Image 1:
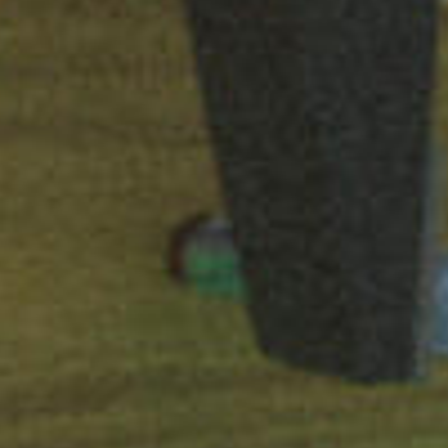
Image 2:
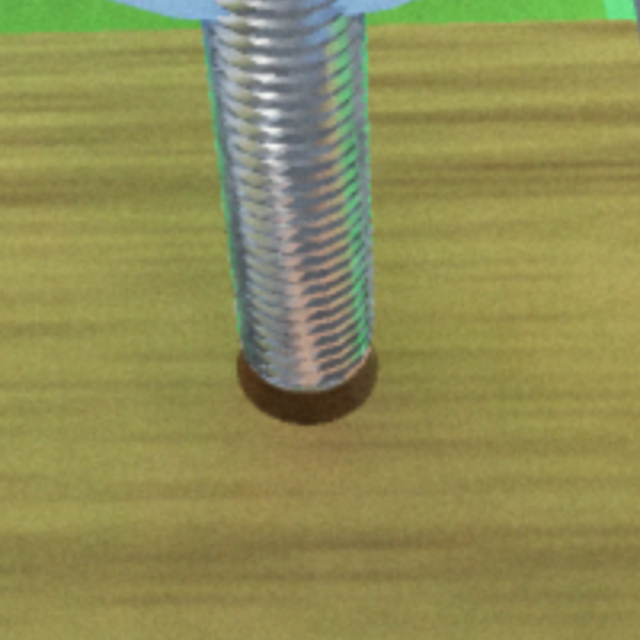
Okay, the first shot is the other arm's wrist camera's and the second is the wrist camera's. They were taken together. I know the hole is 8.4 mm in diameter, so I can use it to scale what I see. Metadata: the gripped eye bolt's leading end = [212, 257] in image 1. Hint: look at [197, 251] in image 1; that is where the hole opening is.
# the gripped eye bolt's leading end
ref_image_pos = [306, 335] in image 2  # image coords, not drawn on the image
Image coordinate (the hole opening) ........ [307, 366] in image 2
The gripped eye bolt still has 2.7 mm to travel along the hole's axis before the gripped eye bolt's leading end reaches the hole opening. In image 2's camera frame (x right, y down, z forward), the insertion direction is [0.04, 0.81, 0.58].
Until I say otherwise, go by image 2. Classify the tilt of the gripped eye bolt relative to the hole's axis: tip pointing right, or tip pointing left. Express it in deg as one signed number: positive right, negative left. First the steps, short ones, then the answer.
Tip at [306, 335]
20 mm back along its center line: [290, 116]
If it were straight, that would be at [299, 77]
The difference has a component of 9.8 px left
At about 19.61 px/mm, that's 9.8 / 19.61 = 0.5 mm
Its tail end leans asin(0.5 / 20) = 1° that way, so its tip points right
So: 1
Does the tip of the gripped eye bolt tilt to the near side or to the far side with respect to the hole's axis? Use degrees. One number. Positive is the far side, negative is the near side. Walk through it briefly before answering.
Tip at [306, 335]
20 mm back along its center line: [290, 116]
If it were straight, that would be at [299, 77]
The difference has a component of 36.0 px to the near side
At about 13.4 px/mm, that's 36.0 / 13.4 = 2.7 mm
Its tail end leans asin(2.7 / 20) = 8° that way, so its tip points to the far side
So: 8
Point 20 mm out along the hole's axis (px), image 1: [317, 298]
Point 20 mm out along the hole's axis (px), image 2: [300, 117]
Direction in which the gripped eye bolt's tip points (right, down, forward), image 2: [0.07, 0.72, 0.69]
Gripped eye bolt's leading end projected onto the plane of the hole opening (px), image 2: [307, 365]
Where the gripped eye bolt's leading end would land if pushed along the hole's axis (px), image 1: [197, 251]
